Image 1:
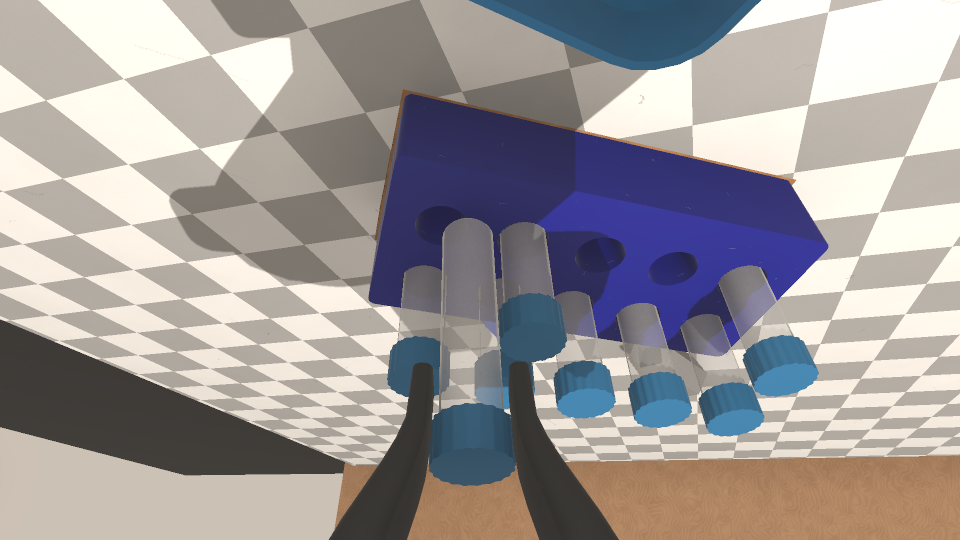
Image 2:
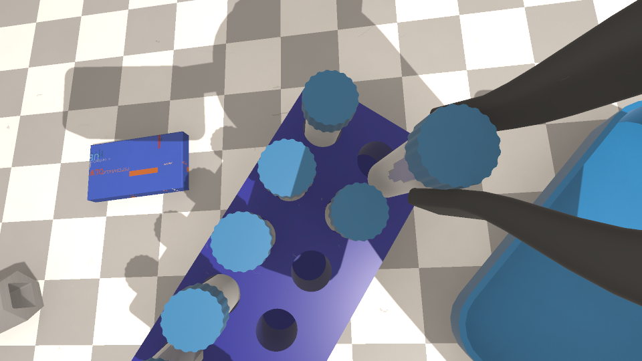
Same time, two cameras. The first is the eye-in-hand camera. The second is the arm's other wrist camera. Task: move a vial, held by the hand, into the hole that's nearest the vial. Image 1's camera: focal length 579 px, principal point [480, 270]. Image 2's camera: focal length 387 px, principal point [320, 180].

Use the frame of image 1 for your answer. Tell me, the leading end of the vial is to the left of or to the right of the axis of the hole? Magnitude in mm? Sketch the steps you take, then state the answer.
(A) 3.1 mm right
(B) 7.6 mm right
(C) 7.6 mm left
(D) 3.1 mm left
Tip at [467, 234], hole at [441, 226]
Gap along the axis ≈ 8.0 mm
Pushed straight in, it lands at [467, 215]
Its miss has a component of 25.9 px to the right
Scale that way ≈ 3.41 px/mm
Offset = 25.9 / 3.41 = 7.6 mm
So: B
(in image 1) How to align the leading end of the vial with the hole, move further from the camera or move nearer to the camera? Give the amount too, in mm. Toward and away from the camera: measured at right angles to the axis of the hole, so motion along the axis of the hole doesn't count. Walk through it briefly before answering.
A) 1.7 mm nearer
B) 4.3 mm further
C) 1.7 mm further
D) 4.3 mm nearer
Image 1: tip at [467, 234], hole at [441, 226]
Image 2: tip at [385, 179], hole at [376, 160]
Let g be the gap along the axis, d the offset away from image 1's camera, and s the offset to the right in image 1
s ≈ 7.6 mm
In image 1 it looks 2.1 mm out along the axis: 0.67 g + 0.74 d - 0.02 s = 2.1
In image 2 it looks 7.7 mm across the axis (down is positive): -0.84 d + 0.54 s = 7.7
Solving: g = 8.1 mm, d = -4.3 mm
So: B
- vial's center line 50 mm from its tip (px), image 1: [470, 388]
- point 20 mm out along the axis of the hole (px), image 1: [439, 275]
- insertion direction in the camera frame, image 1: [-0.02, -0.73, 0.69]
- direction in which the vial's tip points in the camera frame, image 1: [-0.03, -0.73, 0.69]
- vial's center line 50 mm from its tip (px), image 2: [429, 159]
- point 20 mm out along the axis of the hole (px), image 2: [388, 151]
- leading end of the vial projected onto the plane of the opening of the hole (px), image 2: [380, 181]
